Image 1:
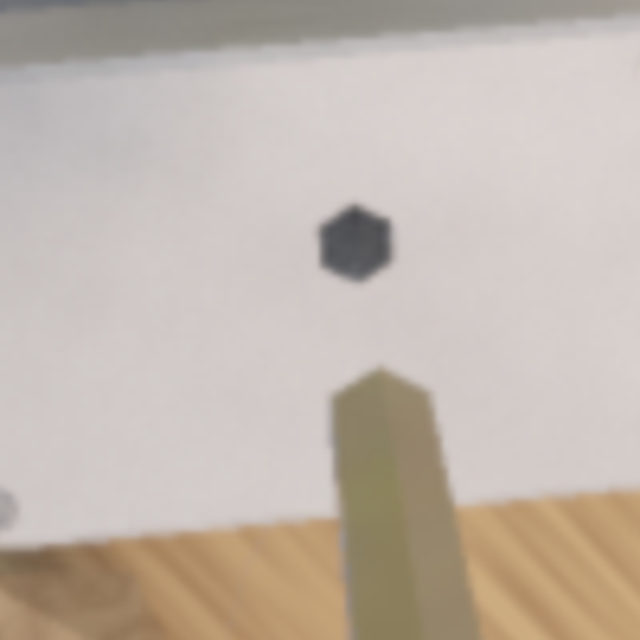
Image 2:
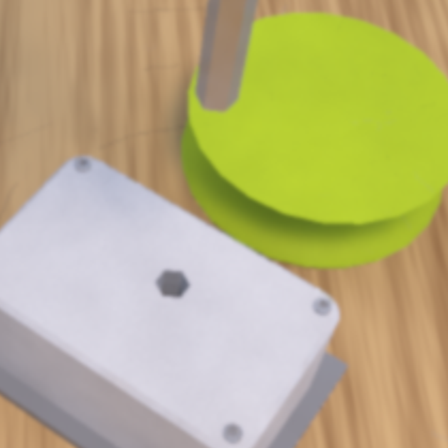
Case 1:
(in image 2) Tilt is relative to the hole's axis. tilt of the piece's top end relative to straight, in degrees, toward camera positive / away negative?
+3°
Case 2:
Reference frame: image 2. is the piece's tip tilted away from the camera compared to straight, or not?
yes
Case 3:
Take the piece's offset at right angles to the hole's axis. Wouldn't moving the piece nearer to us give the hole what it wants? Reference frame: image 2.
Yes
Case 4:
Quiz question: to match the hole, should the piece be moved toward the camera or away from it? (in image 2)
Toward it
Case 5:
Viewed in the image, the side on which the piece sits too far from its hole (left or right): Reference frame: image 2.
Right
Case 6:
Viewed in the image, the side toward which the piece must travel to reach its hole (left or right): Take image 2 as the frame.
Left
